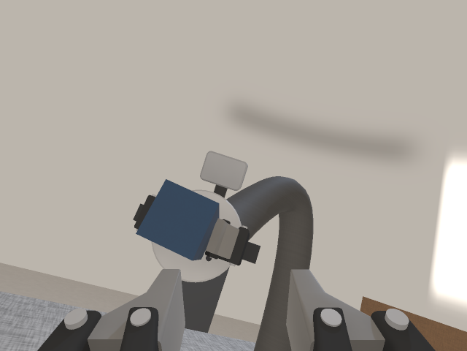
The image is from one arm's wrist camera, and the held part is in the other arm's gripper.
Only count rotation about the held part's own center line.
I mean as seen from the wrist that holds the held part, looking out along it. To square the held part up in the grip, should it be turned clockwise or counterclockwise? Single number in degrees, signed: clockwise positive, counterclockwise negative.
+5.2
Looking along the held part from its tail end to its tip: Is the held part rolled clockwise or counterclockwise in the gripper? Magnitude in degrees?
counterclockwise, 5.2 degrees
